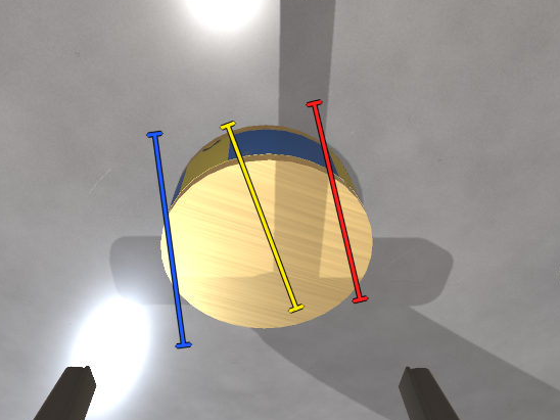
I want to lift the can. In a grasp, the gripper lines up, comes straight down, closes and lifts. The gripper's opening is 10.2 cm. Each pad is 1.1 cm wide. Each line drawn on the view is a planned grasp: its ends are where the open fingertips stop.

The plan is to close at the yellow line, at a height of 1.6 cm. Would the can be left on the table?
No
